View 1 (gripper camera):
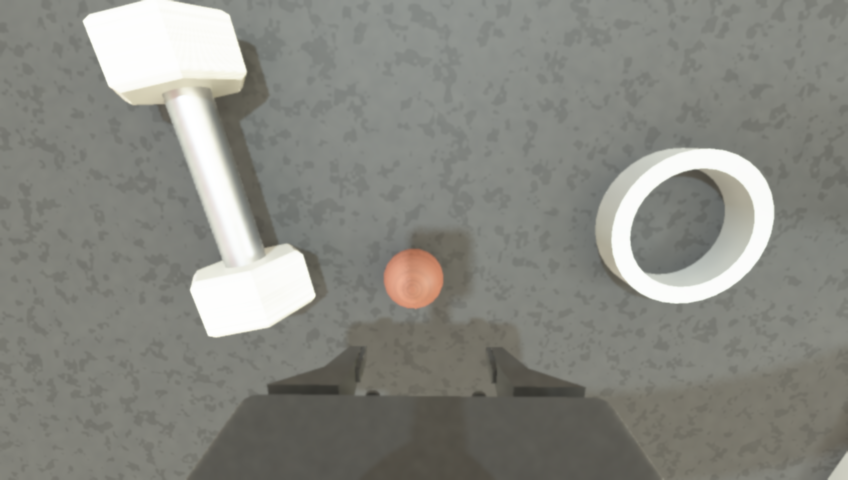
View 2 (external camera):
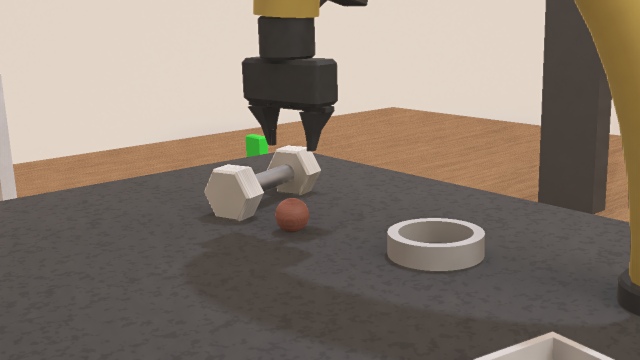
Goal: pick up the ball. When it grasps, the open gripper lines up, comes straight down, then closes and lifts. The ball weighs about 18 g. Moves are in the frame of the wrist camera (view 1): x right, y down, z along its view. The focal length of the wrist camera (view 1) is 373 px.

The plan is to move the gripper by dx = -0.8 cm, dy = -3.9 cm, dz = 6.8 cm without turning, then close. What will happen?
It slips out of the fingers as they lift.

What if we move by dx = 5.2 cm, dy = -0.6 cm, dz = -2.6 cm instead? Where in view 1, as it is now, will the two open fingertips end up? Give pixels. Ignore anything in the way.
(490, 356) and (630, 357)

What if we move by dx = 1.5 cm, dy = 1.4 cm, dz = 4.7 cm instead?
(404, 351) and (497, 352)
